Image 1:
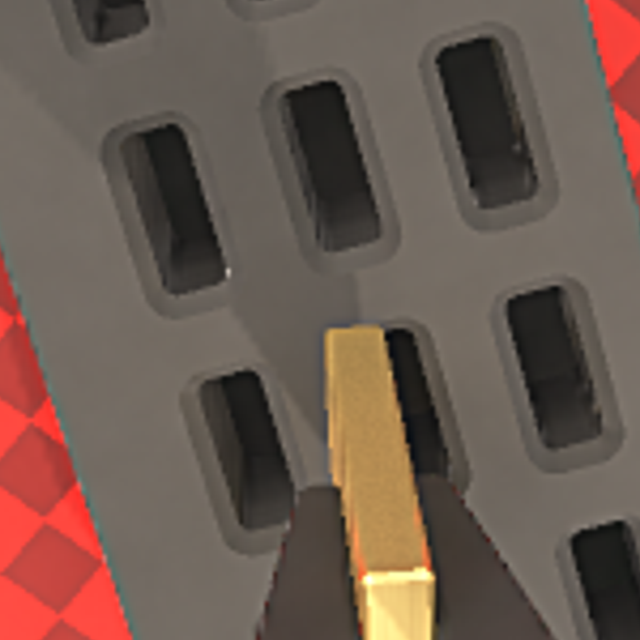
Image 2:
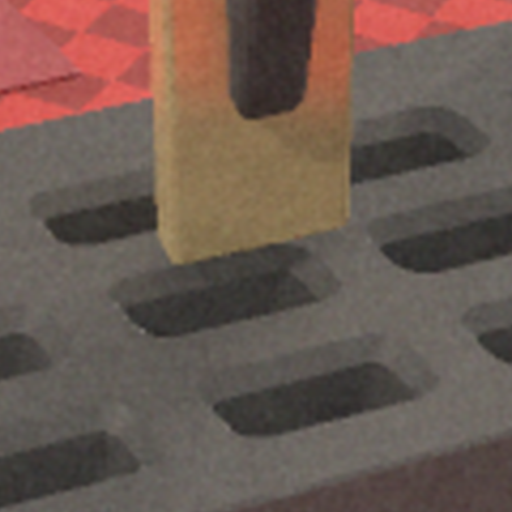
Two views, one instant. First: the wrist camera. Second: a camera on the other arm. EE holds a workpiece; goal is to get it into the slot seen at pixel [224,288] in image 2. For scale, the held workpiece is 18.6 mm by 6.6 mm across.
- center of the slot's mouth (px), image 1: [402, 417]
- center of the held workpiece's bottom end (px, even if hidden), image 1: [356, 397]
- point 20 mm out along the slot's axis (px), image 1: [417, 505]
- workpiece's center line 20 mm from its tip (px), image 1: [375, 511]
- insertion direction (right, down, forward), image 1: [-0.02, -0.20, 0.98]
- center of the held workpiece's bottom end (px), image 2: [252, 231]
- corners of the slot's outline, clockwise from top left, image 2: [121, 290], [288, 250], [327, 287], [157, 329]
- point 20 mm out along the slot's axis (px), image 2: [250, 109]
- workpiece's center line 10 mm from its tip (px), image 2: [252, 148]
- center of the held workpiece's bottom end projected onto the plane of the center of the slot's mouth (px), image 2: [248, 257]
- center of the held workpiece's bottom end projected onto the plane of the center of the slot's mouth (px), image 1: [355, 385]
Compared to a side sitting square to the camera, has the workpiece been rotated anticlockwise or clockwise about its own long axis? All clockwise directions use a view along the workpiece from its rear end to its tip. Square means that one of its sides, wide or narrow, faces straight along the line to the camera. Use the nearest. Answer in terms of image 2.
anticlockwise
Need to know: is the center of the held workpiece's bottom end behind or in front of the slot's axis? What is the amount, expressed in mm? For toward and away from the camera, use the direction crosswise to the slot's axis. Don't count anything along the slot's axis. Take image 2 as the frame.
6 mm behind
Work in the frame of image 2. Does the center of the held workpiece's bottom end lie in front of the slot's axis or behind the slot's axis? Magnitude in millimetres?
6 mm behind
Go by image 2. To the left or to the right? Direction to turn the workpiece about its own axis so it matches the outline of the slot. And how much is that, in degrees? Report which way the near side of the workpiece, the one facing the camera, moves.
13 deg right
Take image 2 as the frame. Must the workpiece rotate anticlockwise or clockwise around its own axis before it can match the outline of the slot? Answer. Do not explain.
anticlockwise
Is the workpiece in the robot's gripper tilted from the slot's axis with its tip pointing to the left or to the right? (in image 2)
right
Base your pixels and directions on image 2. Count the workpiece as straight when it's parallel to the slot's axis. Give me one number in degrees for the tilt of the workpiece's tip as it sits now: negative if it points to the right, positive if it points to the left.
-7°
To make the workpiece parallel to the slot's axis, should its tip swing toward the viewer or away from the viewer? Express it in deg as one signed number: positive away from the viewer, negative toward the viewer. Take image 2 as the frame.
-6
